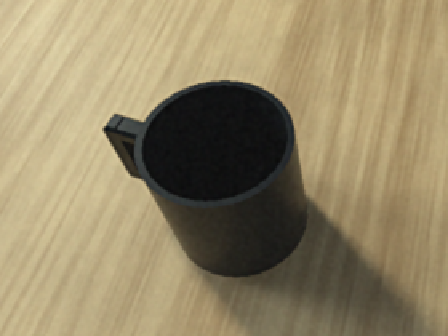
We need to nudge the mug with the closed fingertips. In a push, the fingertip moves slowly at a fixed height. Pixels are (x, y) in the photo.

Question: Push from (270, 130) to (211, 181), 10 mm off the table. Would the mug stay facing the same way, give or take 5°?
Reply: No.
